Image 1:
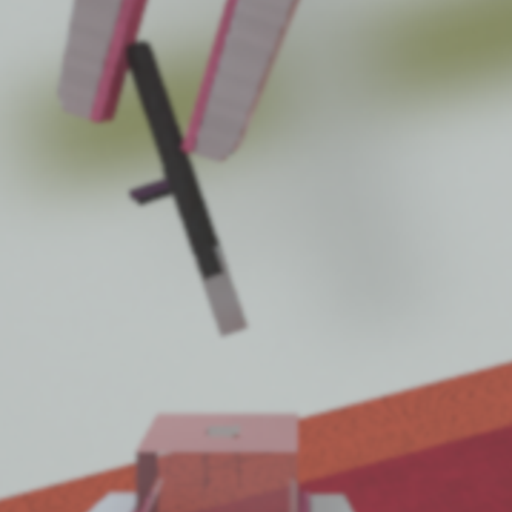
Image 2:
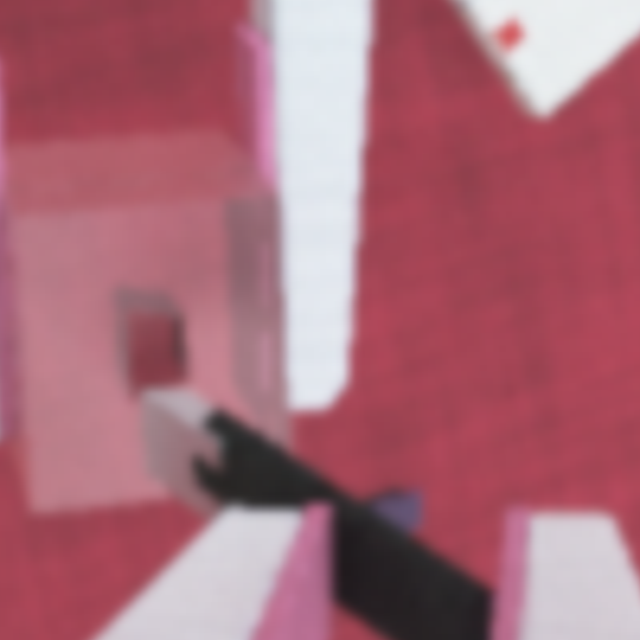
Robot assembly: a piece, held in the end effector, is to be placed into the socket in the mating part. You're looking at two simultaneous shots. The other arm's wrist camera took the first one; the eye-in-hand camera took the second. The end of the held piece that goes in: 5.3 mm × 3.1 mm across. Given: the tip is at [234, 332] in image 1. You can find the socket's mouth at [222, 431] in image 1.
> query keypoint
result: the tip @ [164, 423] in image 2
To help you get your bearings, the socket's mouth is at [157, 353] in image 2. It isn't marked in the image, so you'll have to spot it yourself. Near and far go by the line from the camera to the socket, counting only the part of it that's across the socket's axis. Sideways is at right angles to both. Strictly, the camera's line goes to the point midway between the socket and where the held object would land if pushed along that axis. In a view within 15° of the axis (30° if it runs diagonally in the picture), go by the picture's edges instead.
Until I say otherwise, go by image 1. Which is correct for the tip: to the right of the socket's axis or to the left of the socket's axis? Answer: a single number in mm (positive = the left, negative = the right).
-1.4

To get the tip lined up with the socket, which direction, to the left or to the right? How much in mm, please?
Left, 1.4 mm
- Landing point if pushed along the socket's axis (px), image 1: [234, 428]
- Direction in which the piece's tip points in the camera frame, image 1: [0.33, 0.95, -0.01]
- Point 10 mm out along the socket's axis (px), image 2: [182, 396]
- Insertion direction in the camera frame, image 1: [-0.01, 1.00, 0.10]
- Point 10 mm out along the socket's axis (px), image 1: [222, 342]

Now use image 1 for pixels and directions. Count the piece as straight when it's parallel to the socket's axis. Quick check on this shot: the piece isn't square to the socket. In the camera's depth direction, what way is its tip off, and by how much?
Toward the camera, 8°

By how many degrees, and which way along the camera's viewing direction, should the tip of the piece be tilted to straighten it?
8° away from the camera
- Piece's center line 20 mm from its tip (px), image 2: [341, 548]
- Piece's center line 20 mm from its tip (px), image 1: [176, 163]
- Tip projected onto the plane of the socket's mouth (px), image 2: [138, 374]
